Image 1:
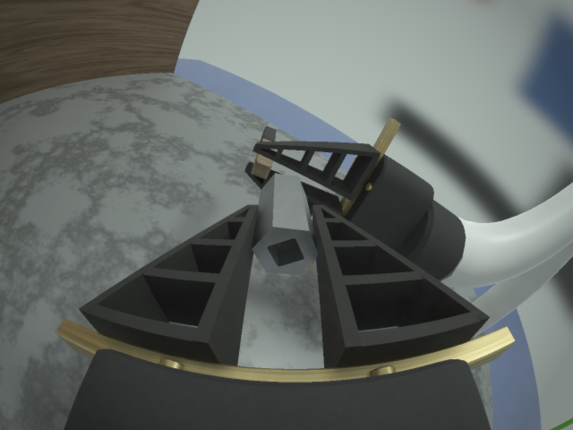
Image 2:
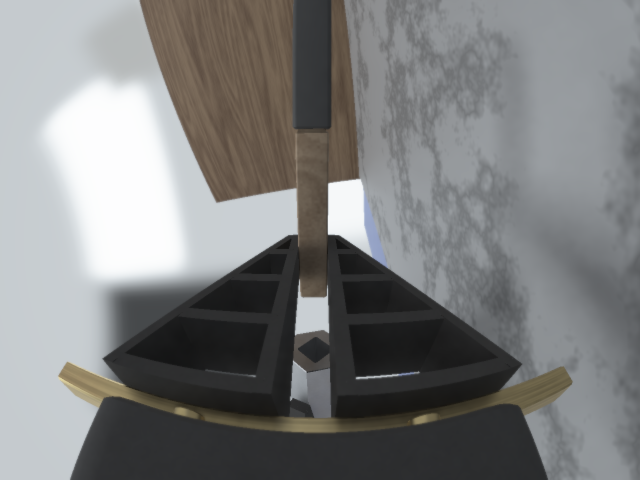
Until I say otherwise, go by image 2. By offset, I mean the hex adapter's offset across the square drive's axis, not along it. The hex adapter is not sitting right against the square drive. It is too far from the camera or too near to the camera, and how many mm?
Too near to the camera, by 13.5 mm.
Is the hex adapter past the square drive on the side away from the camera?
No
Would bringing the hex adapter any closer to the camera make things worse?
Yes
